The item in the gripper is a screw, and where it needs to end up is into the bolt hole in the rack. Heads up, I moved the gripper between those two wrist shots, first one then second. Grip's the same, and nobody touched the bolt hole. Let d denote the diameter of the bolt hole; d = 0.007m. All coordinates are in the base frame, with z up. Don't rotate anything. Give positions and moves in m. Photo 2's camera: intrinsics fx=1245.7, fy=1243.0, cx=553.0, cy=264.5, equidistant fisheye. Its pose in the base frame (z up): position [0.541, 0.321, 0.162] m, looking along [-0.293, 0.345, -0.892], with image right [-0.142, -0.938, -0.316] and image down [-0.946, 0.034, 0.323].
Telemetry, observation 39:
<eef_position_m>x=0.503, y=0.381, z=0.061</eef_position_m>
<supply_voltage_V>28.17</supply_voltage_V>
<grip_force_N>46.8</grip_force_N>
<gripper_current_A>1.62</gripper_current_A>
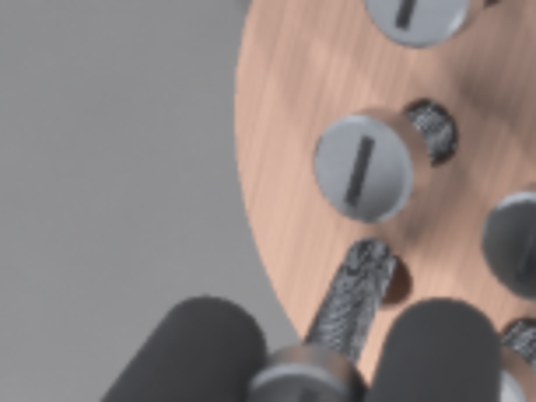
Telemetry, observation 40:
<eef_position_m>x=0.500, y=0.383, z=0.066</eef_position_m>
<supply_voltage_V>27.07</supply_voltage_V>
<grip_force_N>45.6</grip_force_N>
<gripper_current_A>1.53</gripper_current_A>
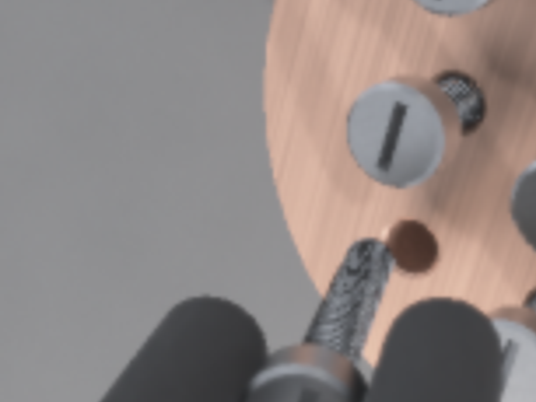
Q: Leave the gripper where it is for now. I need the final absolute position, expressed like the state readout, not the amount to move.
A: x=0.500, y=0.383, z=0.066
